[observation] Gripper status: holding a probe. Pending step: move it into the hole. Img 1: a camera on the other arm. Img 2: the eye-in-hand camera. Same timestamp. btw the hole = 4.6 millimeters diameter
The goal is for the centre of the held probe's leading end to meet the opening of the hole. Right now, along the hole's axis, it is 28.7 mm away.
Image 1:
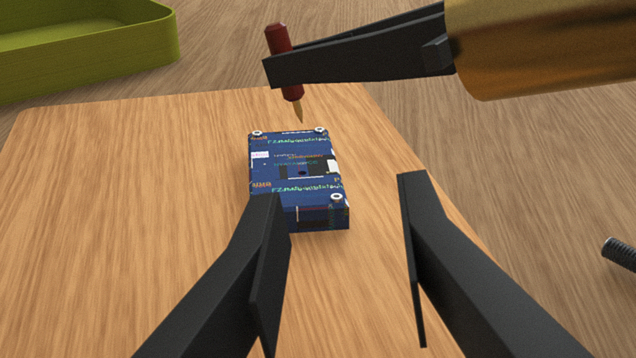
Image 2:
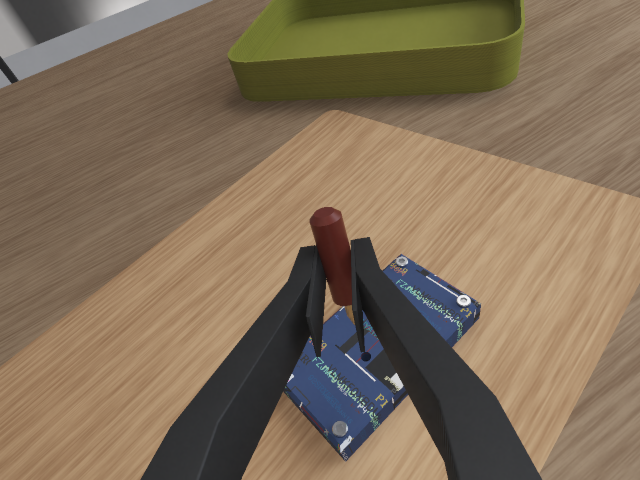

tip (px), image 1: [302, 123]
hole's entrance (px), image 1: [302, 172]
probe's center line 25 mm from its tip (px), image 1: [288, 75]
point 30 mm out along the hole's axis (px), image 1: [300, 119]
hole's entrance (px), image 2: [365, 356]
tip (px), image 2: [355, 325]
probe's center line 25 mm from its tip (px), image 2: [340, 273]
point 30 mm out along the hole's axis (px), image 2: [356, 319]
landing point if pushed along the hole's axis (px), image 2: [364, 359]
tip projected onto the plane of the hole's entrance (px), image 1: [303, 174]
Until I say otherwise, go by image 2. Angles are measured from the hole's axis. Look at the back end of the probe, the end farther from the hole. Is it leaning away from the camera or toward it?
Away
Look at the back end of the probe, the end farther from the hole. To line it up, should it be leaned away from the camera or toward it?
Toward it
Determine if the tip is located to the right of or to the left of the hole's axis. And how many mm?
1 mm left
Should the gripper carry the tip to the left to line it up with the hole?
no
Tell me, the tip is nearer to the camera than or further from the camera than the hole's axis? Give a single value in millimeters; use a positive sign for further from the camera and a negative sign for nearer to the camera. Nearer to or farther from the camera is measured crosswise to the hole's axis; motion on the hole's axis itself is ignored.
-1
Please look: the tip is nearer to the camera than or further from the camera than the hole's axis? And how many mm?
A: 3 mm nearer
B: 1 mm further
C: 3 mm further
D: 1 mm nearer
D
